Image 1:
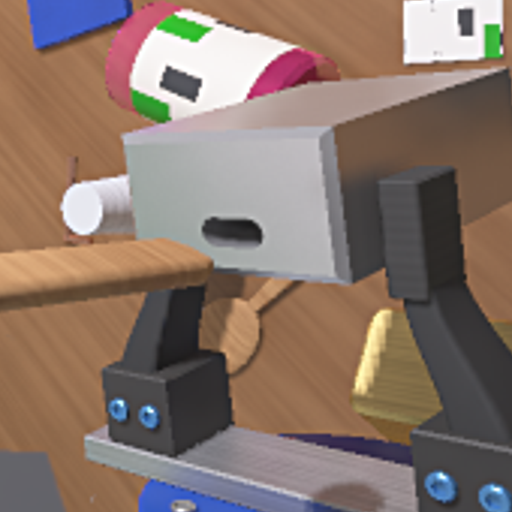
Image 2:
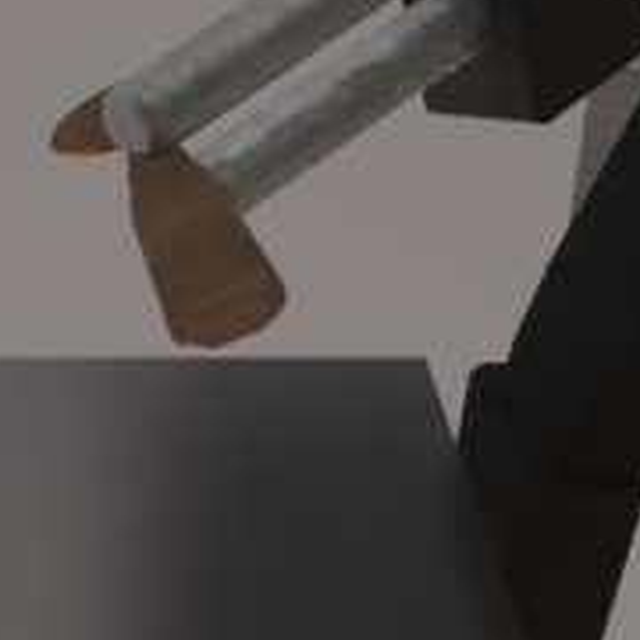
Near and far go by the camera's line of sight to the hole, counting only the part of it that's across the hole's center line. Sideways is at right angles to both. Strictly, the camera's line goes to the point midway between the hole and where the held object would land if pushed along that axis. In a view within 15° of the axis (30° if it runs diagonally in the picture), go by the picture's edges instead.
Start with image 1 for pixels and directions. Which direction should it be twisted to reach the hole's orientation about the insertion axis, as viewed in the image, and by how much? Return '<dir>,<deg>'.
counterclockwise,21

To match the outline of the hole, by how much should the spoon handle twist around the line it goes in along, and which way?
Anticlockwise, 21°.

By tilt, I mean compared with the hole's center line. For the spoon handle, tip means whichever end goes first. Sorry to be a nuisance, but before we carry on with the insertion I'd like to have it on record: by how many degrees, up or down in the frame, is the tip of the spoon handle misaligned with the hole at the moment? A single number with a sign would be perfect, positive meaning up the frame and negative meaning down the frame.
-10°

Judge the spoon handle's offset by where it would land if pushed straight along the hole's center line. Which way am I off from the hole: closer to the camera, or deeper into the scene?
Closer to the camera.
